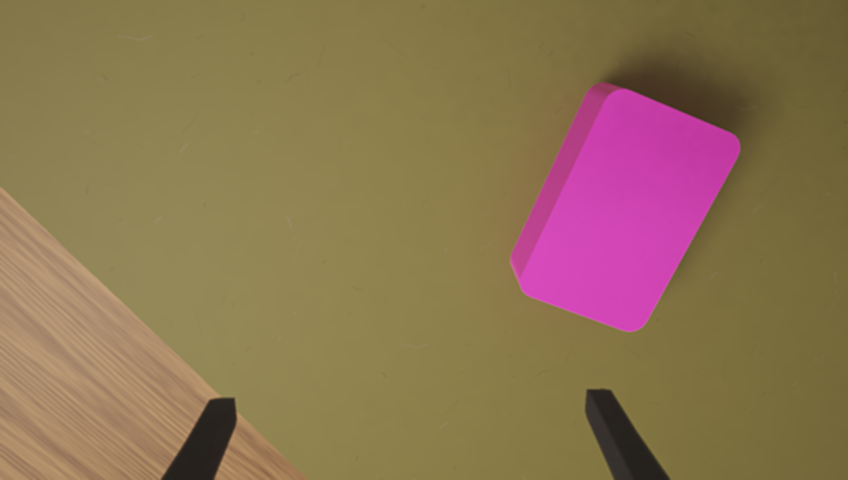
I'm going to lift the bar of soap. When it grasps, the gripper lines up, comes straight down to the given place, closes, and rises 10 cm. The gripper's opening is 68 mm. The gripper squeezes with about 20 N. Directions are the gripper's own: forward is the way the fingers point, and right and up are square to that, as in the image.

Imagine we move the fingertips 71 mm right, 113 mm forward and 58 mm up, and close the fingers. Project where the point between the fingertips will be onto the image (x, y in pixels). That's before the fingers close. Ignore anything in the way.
(620, 55)

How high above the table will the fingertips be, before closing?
11 mm

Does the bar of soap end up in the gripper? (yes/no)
no

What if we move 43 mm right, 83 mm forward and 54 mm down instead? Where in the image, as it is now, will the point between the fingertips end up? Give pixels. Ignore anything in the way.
(537, 401)

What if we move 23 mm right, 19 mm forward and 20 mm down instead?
(510, 430)
